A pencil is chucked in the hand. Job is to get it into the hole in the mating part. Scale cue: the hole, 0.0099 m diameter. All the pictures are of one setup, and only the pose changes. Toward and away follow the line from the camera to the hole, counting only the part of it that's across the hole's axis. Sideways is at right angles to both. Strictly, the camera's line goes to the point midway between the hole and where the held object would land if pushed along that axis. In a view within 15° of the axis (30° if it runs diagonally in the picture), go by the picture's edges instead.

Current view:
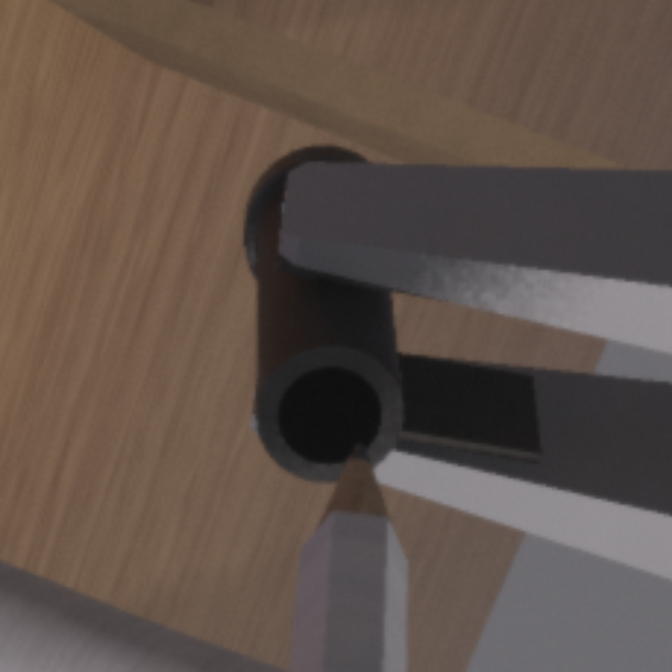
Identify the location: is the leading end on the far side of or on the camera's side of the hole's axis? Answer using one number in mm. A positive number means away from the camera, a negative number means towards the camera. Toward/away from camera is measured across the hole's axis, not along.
-2.9
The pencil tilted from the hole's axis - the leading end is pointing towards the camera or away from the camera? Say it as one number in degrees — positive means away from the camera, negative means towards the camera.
+0.6
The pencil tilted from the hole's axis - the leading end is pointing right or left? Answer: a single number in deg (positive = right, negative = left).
+3.6
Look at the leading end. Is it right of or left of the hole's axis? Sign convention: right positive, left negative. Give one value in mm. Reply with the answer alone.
+2.6

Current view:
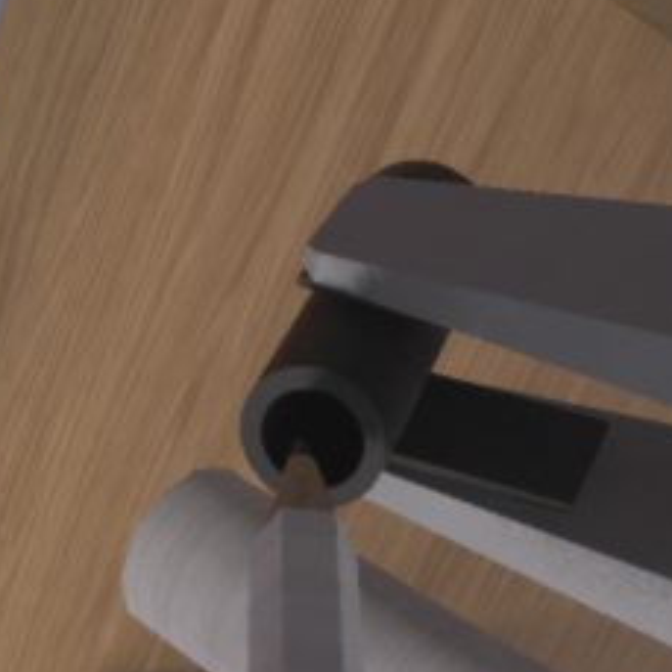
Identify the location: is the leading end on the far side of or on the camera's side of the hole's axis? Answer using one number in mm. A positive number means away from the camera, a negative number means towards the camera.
-1.6
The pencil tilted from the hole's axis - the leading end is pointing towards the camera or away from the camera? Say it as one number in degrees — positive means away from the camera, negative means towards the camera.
+7.8
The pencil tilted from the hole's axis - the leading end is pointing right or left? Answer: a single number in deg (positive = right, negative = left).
-15.2

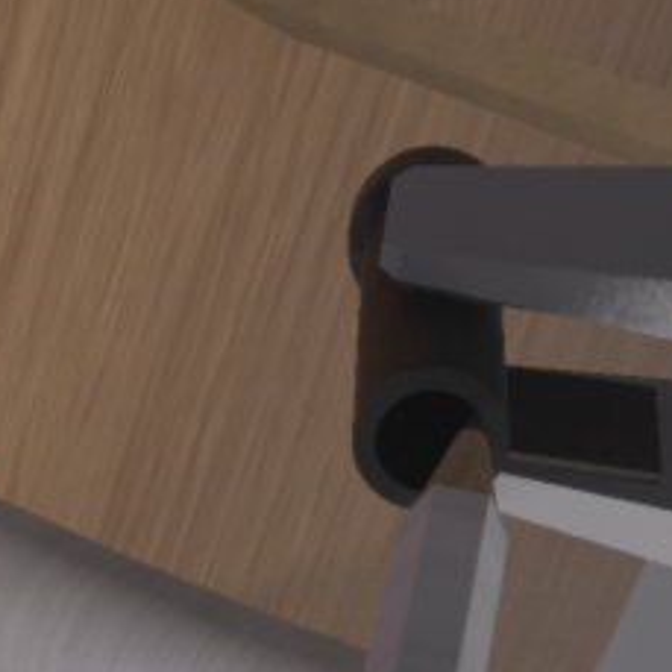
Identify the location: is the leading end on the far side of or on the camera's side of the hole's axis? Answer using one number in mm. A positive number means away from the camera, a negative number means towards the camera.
-2.4
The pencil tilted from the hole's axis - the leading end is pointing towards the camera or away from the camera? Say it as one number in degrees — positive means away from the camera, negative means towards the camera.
-0.9
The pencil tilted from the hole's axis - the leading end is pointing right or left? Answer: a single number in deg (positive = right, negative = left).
+7.3
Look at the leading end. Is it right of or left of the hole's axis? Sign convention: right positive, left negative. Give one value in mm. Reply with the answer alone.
+4.1

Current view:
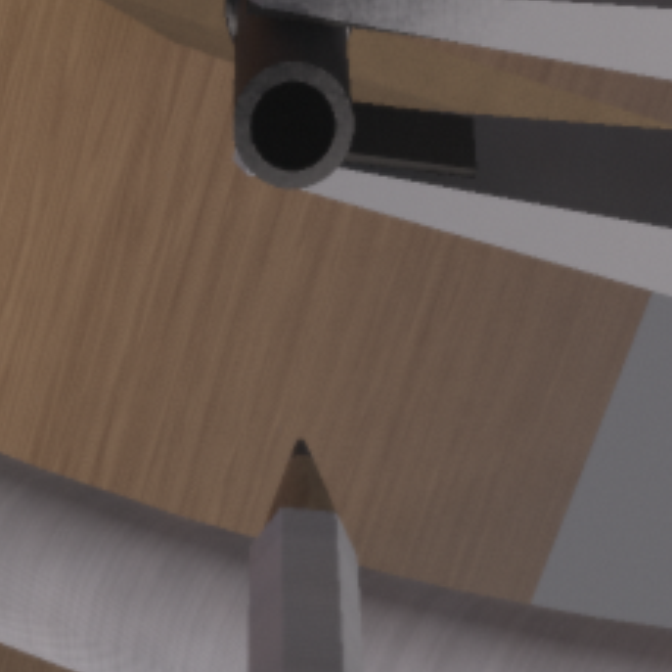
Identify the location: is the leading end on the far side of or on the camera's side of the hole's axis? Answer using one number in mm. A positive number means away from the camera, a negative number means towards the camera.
0.0
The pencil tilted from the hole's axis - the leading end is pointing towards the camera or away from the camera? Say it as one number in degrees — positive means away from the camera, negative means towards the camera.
0.0
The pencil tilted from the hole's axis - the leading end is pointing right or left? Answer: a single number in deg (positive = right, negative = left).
0.0
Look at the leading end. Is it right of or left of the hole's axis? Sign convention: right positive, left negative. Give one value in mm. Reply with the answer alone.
0.0

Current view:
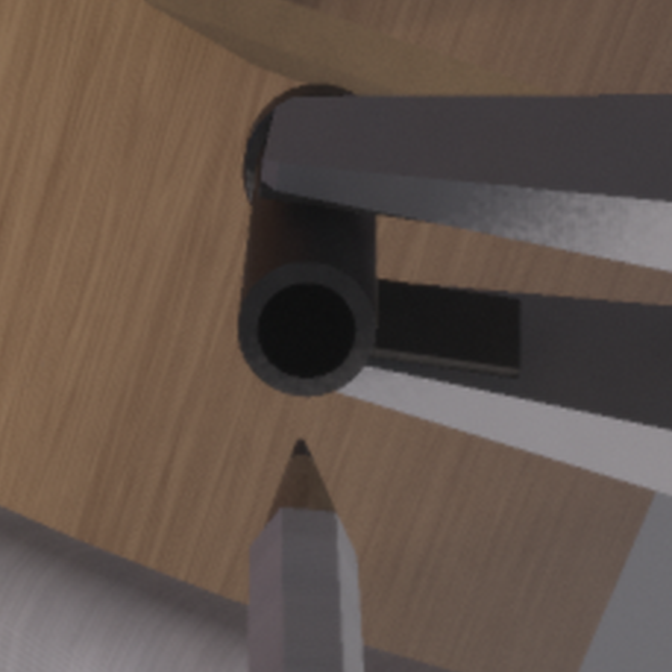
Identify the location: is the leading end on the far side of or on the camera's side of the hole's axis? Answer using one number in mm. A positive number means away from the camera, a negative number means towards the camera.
-2.8
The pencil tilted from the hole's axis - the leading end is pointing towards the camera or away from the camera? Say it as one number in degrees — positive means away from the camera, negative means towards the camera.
0.0
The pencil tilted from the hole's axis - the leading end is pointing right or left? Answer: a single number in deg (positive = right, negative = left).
-2.6
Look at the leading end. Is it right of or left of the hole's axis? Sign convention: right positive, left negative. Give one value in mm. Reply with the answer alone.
+0.1

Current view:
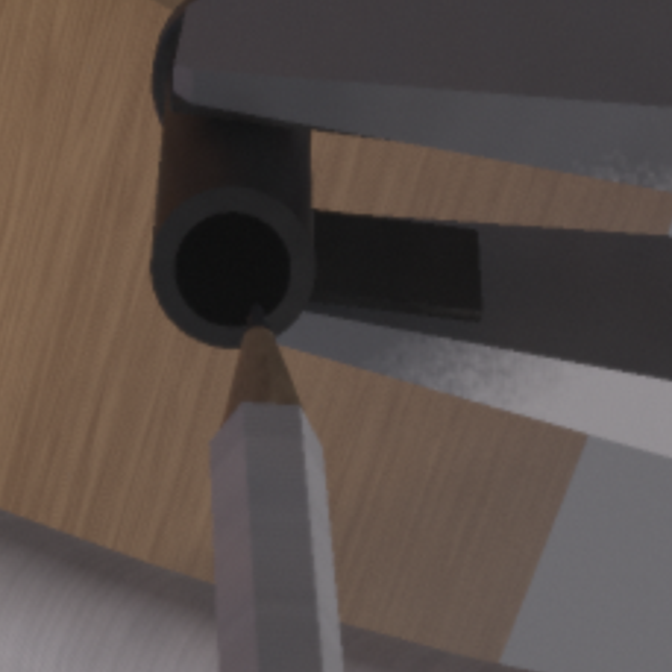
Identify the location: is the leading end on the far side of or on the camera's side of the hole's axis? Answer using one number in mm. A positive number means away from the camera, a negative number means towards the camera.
+1.0
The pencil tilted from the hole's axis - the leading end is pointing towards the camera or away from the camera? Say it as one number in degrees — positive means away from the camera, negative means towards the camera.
-8.1
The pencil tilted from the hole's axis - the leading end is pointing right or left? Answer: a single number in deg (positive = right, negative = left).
-2.9
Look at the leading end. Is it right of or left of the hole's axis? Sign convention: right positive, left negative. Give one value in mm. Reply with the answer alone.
+2.1

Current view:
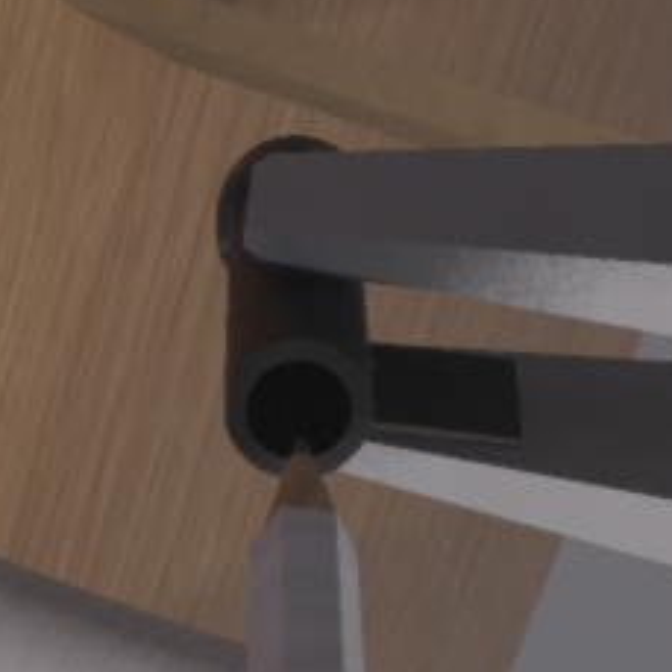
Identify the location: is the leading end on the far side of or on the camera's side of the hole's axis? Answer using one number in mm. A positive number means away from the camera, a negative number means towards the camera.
-1.7
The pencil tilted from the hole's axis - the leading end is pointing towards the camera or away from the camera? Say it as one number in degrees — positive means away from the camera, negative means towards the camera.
0.0
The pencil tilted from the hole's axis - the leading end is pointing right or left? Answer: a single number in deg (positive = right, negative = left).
0.0
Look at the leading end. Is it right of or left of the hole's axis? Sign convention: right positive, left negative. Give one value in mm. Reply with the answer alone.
+0.1

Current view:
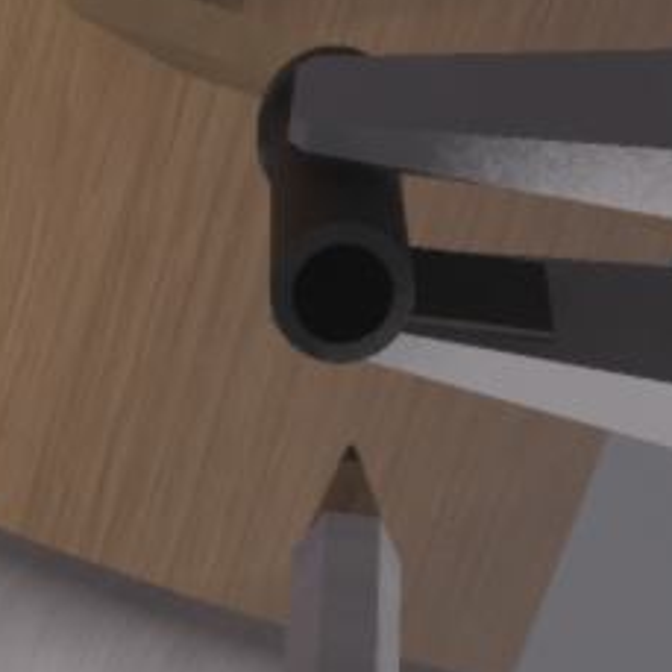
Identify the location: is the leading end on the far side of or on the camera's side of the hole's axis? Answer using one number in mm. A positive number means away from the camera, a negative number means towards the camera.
+2.8
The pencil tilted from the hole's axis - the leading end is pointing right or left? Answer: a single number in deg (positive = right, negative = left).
+3.1
